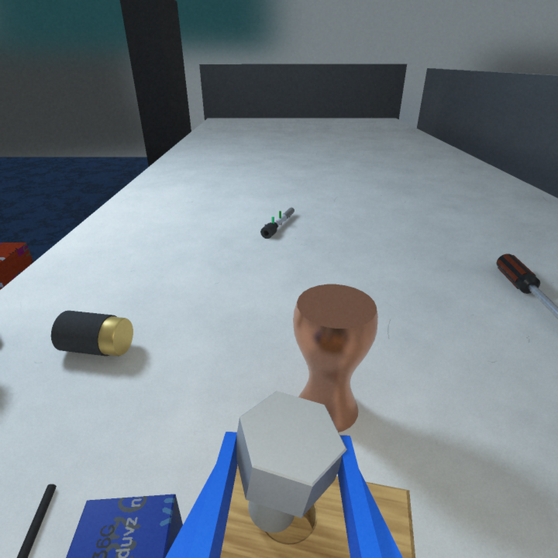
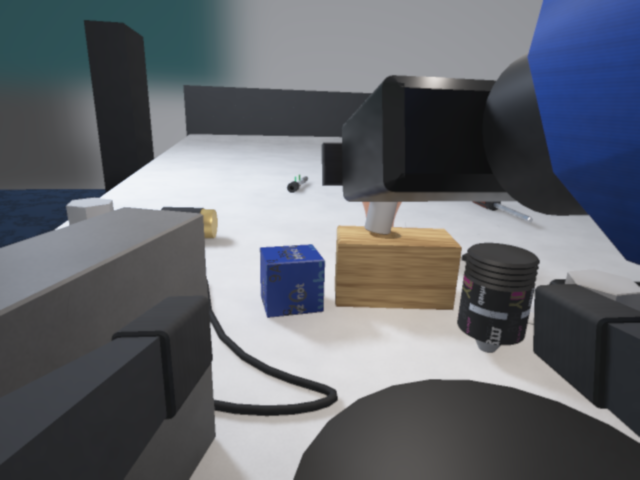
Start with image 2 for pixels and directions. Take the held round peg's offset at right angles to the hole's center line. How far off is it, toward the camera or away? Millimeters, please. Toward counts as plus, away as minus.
+2.1 mm
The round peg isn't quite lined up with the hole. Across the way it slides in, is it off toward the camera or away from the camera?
toward
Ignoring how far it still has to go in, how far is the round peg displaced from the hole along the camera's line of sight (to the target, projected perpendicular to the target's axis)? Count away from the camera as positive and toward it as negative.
-2.1 mm
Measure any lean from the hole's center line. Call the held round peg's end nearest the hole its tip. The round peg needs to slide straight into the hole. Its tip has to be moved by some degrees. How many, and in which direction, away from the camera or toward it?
3 degrees, away from the camera.
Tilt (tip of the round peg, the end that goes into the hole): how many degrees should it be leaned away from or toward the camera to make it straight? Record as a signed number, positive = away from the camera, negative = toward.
3°
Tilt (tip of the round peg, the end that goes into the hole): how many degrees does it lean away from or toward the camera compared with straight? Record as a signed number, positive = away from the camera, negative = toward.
-3°
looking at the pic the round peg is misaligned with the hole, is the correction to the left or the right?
to the right
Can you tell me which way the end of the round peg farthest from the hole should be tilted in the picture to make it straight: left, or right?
Left
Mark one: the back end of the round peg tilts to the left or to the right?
right
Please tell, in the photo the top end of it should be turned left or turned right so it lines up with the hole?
left
